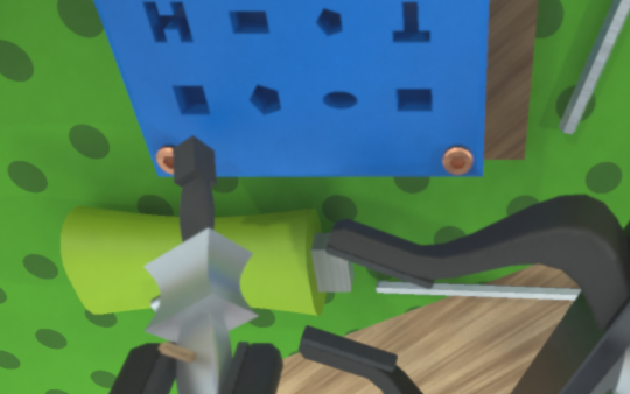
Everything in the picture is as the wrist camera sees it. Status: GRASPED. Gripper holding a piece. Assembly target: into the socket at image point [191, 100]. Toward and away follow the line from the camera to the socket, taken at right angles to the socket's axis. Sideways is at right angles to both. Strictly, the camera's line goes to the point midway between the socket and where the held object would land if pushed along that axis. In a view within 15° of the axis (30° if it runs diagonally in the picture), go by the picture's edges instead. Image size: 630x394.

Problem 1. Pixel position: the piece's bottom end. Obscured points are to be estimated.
(193, 148)
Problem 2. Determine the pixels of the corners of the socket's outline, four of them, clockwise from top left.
(172, 85), (202, 85), (210, 114), (181, 114)
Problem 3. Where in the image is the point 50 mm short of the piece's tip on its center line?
(204, 374)
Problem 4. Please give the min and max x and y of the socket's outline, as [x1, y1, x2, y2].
[172, 85, 210, 114]
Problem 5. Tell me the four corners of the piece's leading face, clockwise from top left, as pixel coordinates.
(172, 147), (192, 134), (214, 149), (194, 162)
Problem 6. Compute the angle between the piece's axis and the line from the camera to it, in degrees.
46 deg
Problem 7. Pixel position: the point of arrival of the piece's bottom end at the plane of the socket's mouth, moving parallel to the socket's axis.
(201, 134)
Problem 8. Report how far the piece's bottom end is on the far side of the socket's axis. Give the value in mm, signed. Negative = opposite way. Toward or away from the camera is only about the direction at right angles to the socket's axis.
6
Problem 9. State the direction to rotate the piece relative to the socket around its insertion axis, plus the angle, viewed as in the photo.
clockwise, 30°
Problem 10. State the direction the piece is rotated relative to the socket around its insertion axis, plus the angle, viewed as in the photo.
counterclockwise, 30°
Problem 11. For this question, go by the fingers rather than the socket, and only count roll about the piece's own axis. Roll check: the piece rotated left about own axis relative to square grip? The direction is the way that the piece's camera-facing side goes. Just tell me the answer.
Yes
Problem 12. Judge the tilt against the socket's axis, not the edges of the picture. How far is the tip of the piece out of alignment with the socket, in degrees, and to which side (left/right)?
21 degrees, left
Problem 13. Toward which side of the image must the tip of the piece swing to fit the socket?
Right
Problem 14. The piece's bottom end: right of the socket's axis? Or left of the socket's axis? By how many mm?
Right, 5 mm
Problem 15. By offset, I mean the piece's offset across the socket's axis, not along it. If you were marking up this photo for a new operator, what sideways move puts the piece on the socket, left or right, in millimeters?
Left, 5 mm
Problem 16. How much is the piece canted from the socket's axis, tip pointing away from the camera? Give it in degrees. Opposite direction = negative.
-6
